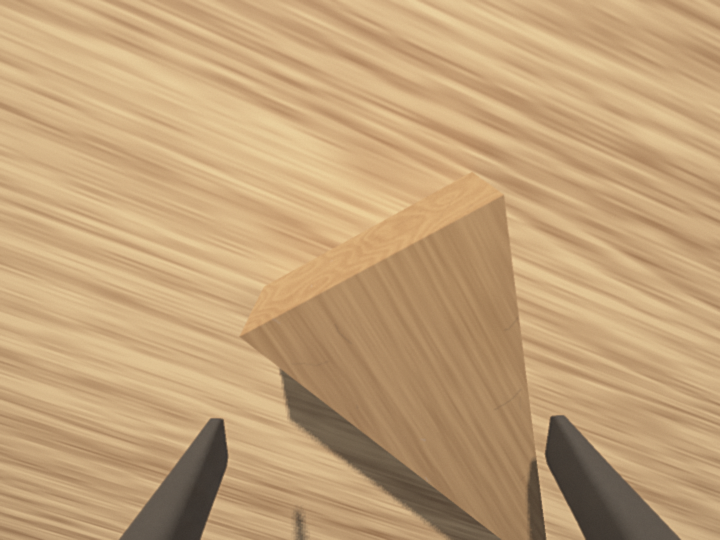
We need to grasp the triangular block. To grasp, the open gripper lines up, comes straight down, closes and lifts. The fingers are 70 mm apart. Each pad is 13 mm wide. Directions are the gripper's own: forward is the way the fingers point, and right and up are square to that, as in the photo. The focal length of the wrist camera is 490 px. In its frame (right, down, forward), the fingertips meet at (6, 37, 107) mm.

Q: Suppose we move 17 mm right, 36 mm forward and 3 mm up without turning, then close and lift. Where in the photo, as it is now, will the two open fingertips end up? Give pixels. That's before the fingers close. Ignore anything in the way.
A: (315, 346) and (561, 344)

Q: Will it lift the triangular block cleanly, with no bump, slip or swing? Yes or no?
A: No
